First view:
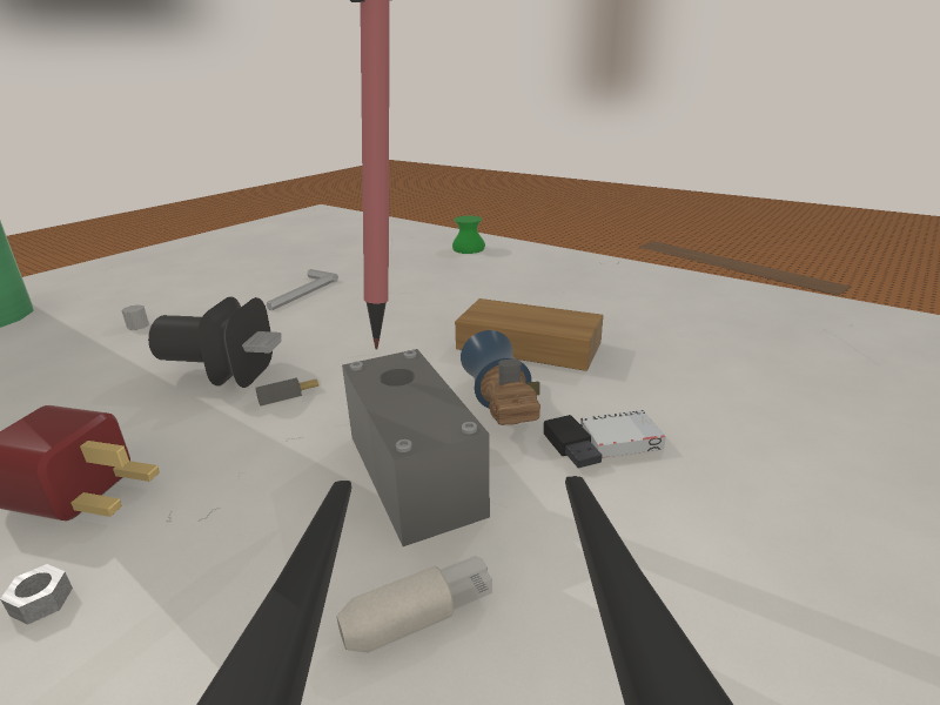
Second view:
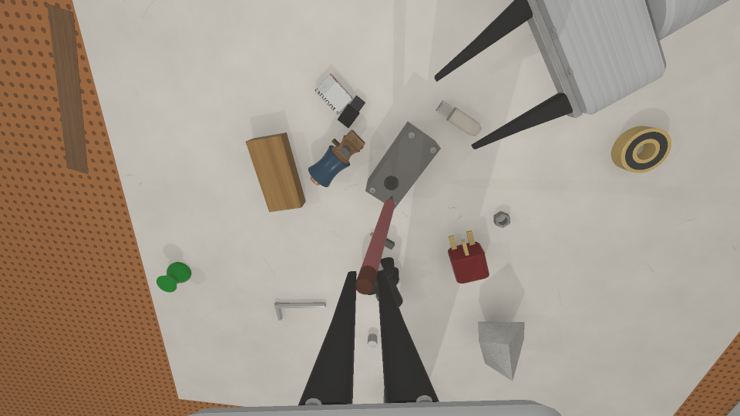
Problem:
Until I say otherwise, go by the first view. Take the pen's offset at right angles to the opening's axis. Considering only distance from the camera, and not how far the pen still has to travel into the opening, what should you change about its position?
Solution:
Move it closer to the camera
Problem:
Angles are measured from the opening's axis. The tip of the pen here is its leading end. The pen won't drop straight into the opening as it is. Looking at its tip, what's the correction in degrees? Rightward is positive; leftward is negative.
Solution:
+5°
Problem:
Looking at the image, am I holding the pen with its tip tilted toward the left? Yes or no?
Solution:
Yes
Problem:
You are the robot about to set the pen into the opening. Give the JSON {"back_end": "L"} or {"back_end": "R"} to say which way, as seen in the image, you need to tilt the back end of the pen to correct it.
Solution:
{"back_end": "L"}
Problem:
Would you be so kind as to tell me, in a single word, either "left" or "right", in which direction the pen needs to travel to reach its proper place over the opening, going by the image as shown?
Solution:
right
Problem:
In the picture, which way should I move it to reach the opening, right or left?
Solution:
right
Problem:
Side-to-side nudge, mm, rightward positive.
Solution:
8 mm
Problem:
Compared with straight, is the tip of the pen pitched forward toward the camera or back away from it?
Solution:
The tip is pitched forward toward the camera.
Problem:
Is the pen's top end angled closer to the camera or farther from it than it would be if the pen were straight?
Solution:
It's angled farther from the camera.
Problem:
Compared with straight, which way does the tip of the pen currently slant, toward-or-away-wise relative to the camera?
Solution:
Toward the camera
